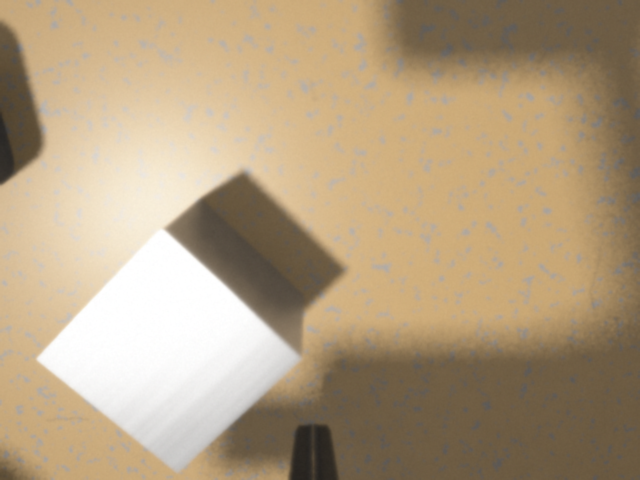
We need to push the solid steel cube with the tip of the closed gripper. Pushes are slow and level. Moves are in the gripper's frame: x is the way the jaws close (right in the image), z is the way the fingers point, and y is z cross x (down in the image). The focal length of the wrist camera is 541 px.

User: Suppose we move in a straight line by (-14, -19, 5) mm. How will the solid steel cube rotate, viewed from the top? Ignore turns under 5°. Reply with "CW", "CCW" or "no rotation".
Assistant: CCW
